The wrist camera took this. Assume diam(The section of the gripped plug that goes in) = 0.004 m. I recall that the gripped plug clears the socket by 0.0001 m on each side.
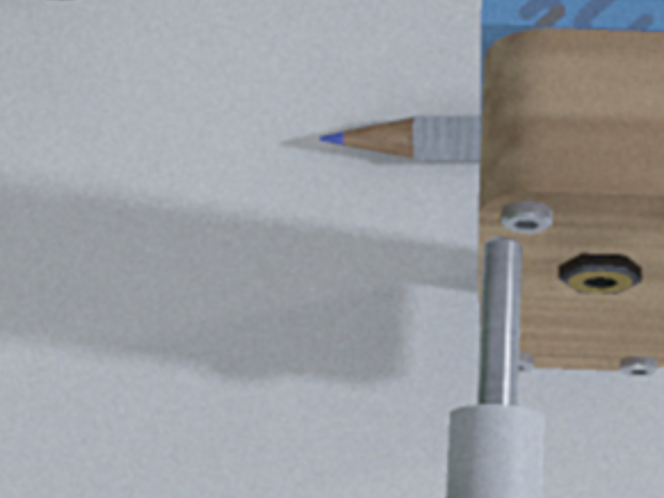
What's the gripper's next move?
Swing the gripped plug's back end 2 deg closer to the camera, pivoting on its leading end. Shift the gripped plug 10.9 mm right and 28.1 mm farther from the camera. Then guide it straight in.
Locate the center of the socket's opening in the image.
(600, 282)
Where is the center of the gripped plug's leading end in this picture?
(502, 240)
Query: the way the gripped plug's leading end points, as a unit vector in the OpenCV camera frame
[0.03, -0.94, 0.33]
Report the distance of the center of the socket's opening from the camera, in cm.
16.4 cm
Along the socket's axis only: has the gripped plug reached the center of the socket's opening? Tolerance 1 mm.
No
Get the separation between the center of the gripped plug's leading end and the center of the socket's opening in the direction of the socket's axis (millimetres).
6.1 mm
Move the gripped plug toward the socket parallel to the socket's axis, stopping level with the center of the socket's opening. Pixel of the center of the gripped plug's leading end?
(504, 185)
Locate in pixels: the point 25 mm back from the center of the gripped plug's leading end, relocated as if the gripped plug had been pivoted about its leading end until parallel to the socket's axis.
(494, 485)
